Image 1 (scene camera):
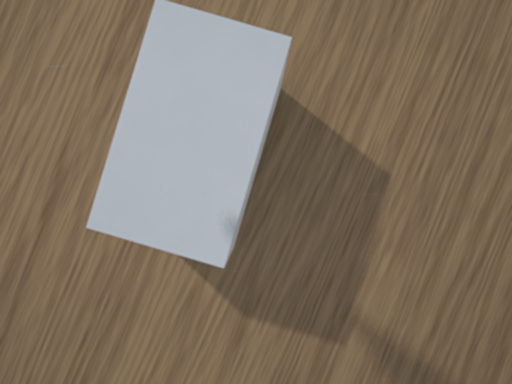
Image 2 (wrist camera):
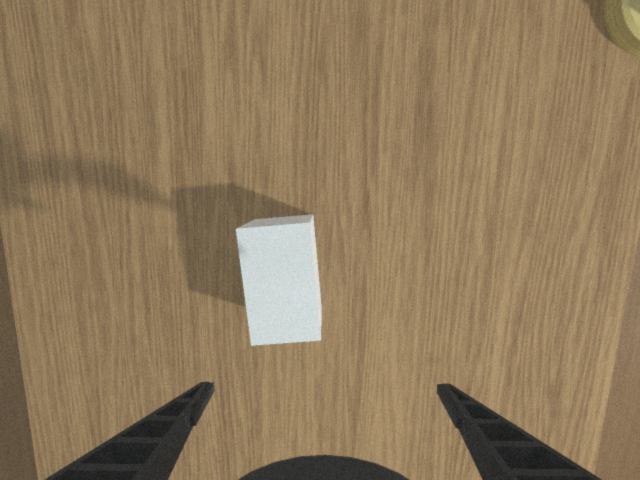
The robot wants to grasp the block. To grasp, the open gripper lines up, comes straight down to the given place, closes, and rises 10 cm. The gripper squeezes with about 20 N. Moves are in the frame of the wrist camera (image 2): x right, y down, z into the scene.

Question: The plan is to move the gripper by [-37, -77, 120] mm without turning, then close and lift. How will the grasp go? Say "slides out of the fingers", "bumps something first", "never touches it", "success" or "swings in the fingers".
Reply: success

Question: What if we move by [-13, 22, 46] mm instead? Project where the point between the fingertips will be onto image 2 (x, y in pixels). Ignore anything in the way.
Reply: [303, 389]

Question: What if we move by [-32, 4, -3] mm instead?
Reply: [256, 398]

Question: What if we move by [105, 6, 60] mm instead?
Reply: [482, 355]

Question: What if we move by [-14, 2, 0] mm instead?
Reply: [295, 392]
